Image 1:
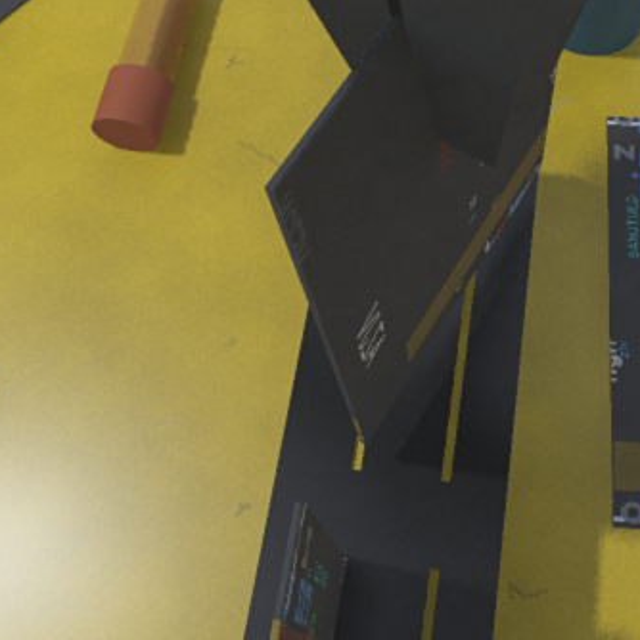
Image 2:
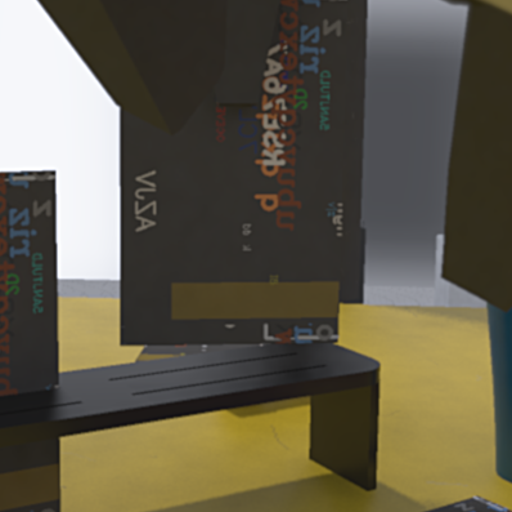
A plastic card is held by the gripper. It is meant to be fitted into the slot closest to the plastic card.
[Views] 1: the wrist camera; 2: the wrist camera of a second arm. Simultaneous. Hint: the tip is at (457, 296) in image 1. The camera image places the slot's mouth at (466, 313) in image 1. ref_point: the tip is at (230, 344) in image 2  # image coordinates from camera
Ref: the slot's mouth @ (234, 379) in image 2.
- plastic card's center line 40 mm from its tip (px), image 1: (456, 183)
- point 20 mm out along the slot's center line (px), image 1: (469, 269)
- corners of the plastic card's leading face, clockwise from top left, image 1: (532, 170), (537, 172), (371, 438), (366, 434)
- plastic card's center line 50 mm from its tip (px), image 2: (233, 140)
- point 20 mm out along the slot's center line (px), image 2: (235, 299)
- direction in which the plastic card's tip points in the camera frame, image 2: [-0.02, 0.99, 0.15]
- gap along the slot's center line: 8 mm
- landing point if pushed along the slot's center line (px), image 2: (230, 377)
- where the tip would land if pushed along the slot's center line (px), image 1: (456, 313)

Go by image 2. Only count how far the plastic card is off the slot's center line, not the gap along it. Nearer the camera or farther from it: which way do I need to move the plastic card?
Nearer the camera.

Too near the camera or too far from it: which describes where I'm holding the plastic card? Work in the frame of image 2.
Too far from it.

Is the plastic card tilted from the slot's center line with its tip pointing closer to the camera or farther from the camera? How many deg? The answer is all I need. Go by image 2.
closer, 1 deg

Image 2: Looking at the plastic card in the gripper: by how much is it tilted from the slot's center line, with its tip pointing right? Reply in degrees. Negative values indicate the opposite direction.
0

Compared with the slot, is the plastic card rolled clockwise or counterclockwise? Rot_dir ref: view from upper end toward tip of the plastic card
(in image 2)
clockwise

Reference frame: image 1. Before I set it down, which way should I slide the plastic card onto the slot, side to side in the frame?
Right

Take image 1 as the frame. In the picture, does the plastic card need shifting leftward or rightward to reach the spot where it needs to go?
It needs shifting rightward.
